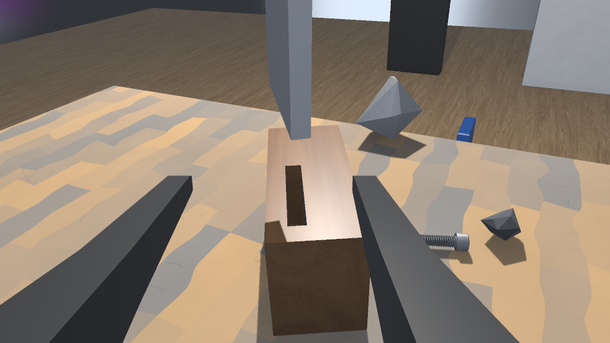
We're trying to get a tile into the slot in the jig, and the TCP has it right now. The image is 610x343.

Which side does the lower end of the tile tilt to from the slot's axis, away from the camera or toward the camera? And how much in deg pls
away, 5.6°

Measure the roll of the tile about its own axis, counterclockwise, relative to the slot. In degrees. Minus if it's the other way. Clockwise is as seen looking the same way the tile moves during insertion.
9.4

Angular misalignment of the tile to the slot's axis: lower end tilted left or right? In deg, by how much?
left, 1.5°

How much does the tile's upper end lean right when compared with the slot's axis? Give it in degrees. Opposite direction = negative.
1.5

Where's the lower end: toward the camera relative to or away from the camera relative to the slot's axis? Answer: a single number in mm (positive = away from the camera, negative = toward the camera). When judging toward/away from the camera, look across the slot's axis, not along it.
0.6
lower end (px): (287, 108)
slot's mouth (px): (294, 192)
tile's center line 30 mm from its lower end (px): (285, 29)
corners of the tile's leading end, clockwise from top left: (269, 84), (285, 83), (310, 138), (290, 140)
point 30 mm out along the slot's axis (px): (291, 127)
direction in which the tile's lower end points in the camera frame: [0.00, 0.81, 0.58]
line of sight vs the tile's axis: 62.9°
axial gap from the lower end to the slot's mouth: 37.7 mm
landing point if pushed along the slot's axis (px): (292, 191)
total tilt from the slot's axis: 5.8°
